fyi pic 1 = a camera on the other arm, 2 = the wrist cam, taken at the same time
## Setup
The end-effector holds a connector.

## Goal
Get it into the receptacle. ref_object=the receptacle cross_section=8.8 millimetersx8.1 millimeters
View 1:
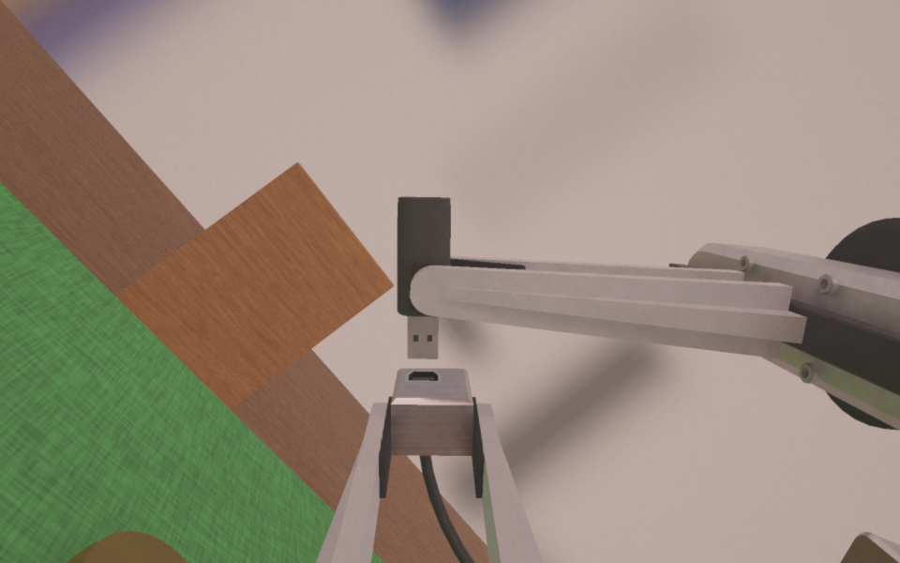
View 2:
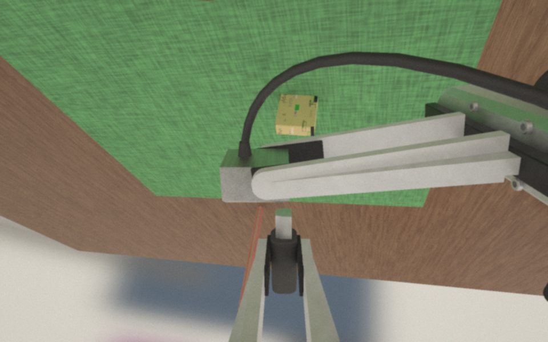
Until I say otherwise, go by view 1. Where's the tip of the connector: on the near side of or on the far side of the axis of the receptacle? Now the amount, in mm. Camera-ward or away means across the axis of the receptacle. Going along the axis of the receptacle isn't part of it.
Near side, 16.3 mm
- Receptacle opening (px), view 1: (423, 376)
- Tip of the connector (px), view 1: (423, 355)
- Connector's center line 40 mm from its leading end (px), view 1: (424, 203)
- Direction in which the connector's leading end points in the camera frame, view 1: [-0.02, 0.98, 0.18]
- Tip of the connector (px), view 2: (283, 212)
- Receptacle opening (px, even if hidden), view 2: (246, 189)
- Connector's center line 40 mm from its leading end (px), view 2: (284, 282)
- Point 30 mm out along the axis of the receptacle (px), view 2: (249, 245)
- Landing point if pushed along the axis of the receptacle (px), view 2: (283, 189)
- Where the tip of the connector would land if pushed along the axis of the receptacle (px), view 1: (422, 396)
